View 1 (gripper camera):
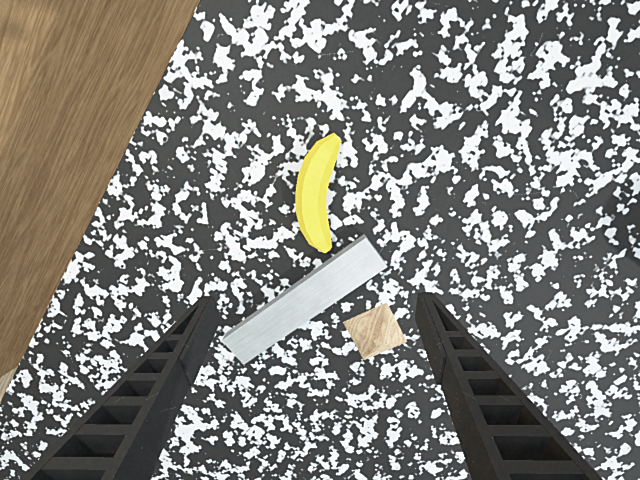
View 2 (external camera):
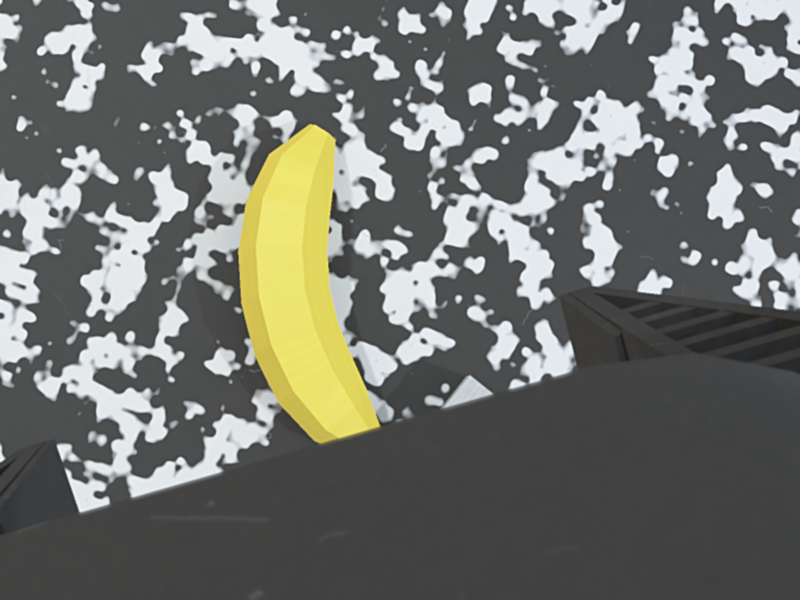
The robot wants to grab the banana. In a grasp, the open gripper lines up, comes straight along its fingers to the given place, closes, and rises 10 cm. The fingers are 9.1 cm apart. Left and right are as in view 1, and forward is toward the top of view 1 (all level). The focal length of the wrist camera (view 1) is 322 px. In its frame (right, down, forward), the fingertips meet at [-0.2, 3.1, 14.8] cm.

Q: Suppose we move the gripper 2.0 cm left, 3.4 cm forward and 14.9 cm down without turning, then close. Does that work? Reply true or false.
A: true
